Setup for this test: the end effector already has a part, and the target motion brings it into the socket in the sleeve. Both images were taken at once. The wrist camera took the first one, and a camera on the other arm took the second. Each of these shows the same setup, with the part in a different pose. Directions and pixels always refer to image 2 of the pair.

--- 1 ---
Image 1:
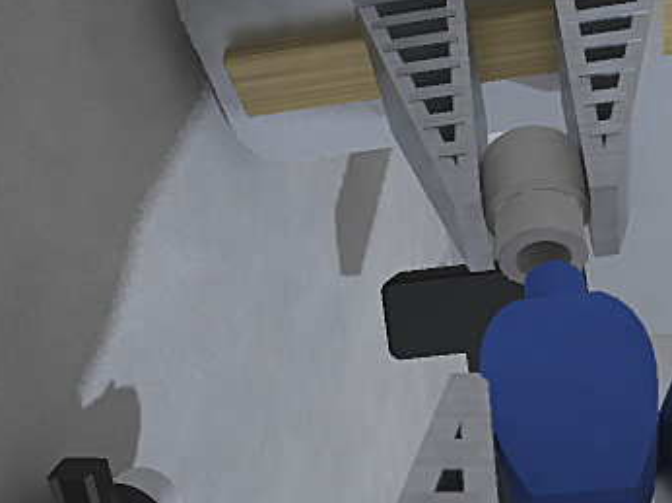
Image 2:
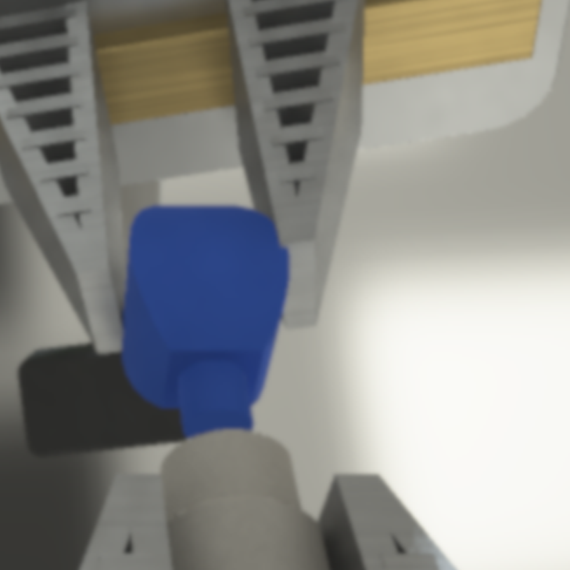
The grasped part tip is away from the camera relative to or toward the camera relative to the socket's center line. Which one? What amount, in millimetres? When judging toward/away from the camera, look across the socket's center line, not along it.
away, 6.0 mm
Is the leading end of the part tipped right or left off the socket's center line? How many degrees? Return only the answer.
0.0°
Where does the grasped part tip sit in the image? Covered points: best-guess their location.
[218, 429]
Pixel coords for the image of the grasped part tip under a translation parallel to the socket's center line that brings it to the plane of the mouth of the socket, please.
[228, 492]

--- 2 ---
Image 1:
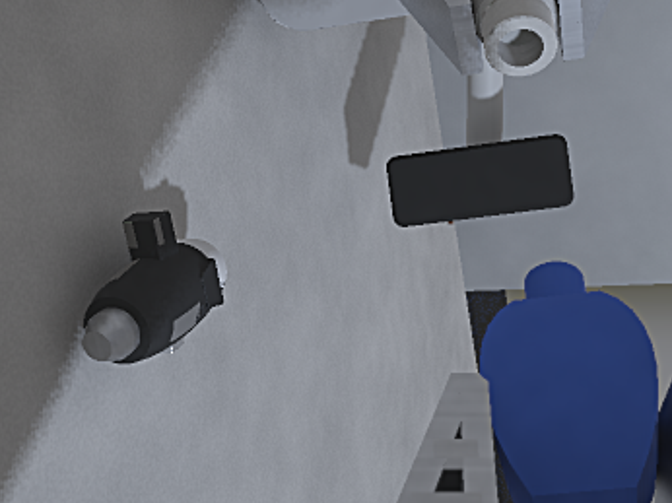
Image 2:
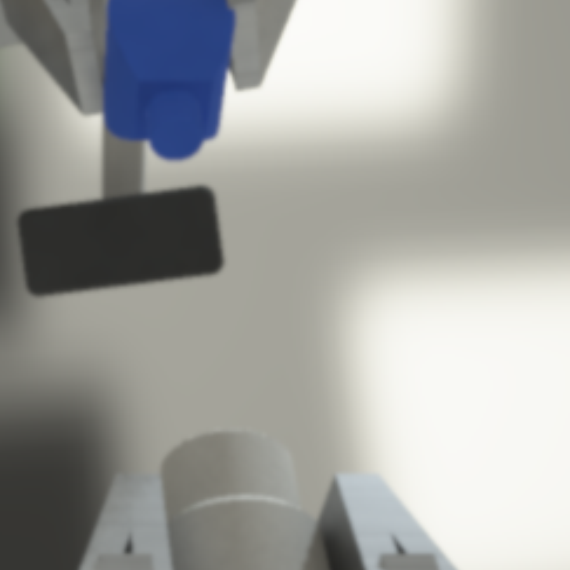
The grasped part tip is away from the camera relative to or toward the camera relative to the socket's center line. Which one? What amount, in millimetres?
0.0 mm
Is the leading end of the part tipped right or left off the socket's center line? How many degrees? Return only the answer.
0.0°
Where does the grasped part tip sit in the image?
[177, 140]
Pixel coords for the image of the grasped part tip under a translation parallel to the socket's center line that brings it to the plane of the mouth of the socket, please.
[225, 464]

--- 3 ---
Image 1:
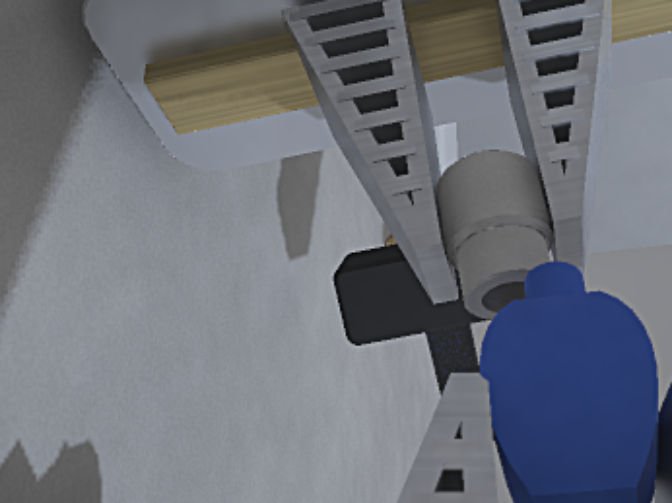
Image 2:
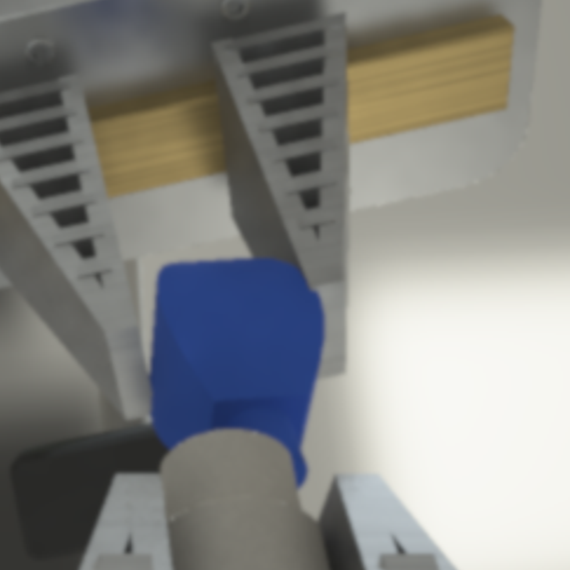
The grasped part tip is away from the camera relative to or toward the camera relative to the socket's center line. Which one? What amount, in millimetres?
away, 7.5 mm
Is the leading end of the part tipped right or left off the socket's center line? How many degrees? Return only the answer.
right, 6.8°
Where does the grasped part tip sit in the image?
[272, 479]
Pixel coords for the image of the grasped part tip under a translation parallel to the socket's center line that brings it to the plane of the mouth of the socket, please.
[275, 493]
